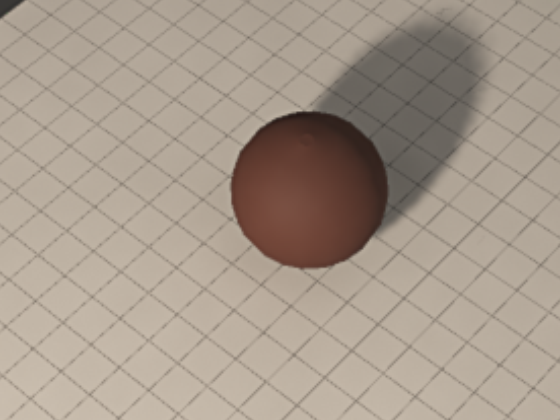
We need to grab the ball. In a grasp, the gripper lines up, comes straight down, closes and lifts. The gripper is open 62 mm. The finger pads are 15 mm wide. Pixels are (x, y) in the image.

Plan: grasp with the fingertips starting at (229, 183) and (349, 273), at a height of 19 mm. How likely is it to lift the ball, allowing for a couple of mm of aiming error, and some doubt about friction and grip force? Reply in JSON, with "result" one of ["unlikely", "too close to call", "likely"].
{"result": "likely"}
